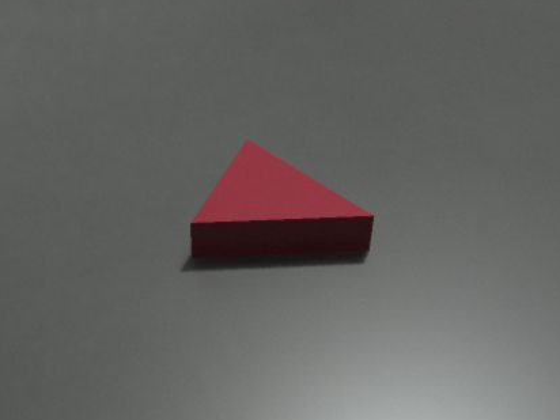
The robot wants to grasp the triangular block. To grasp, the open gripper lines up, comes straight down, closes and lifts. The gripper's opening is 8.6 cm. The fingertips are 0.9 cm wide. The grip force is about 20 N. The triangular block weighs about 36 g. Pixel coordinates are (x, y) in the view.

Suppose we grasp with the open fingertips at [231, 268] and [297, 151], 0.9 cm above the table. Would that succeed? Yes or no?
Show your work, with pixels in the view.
Way in: clear.
The fingers overlap it by 0.9 cm from their tips.
Width at the pads: 4.8 cm
Once gripped, the pads press on it about 25° from head-on.
Weight: about 36 g
Center of mass: [269, 208], 0.2 cm horizontally from the middle of where it's gripped
The pads can hold that.
Answer: Yes
